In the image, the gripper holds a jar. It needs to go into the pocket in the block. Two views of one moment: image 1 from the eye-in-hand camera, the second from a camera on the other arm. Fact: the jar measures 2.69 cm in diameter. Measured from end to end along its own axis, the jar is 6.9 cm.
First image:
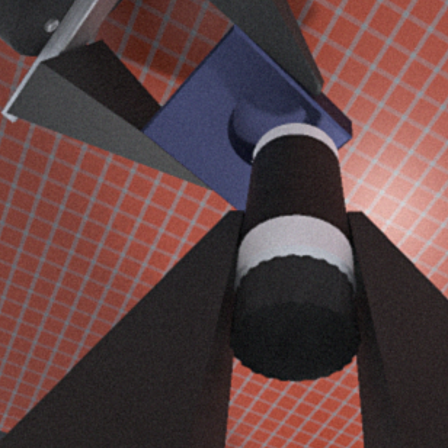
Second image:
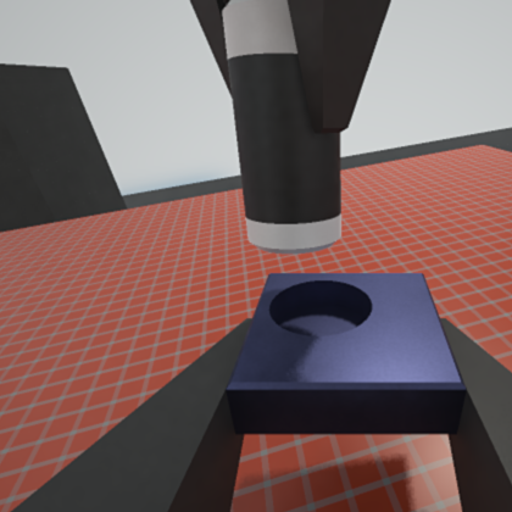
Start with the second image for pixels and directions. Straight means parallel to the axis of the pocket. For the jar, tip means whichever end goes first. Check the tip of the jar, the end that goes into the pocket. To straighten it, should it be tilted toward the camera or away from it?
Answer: Away from it
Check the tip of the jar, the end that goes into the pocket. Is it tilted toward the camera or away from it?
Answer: Toward the camera
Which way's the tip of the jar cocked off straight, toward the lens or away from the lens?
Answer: Toward
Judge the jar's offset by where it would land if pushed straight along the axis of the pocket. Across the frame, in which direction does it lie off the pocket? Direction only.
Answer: left
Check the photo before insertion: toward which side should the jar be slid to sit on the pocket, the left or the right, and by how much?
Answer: The right, 6.4 mm
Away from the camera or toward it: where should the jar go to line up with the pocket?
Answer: Toward it
